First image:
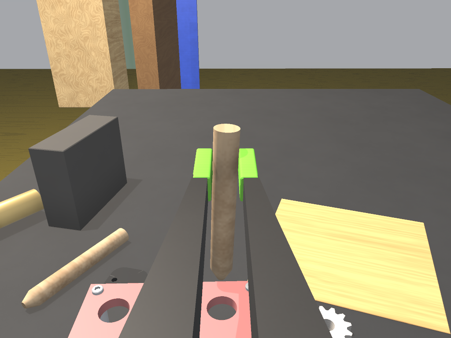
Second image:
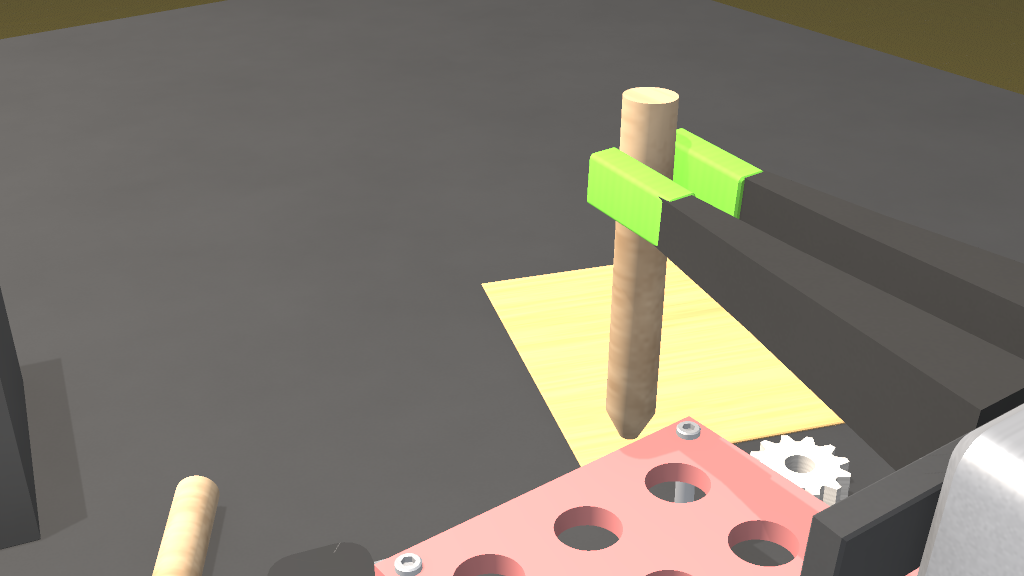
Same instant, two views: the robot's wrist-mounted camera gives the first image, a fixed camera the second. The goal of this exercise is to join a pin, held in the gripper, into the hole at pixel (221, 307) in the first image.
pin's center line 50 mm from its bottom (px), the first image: [224, 199]
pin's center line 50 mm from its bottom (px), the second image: [640, 251]
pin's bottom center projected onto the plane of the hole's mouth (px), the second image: [628, 448]
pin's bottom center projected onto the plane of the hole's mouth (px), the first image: [221, 283]
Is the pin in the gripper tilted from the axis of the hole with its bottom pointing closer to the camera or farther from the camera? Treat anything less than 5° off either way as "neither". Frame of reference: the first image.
neither
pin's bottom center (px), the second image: [628, 434]
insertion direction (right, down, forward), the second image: [0.02, 0.88, 0.47]
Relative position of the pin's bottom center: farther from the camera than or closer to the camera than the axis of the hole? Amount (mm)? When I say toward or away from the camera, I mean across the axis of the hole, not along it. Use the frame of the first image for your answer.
farther, 17.6 mm
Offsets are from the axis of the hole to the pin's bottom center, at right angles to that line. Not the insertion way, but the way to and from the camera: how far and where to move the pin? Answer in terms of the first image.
17.6 mm closer to the camera
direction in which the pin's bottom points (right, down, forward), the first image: [-0.04, 0.90, 0.43]
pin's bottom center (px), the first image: [220, 277]
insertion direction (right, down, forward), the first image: [0.00, 0.90, 0.44]
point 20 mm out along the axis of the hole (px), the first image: [221, 278]
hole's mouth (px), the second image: [677, 482]
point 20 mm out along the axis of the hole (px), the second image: [681, 412]
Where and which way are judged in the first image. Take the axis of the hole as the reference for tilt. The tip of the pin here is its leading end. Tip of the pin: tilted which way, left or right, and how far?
2° to the left
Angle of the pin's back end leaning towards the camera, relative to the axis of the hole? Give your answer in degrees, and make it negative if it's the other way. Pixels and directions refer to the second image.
-2
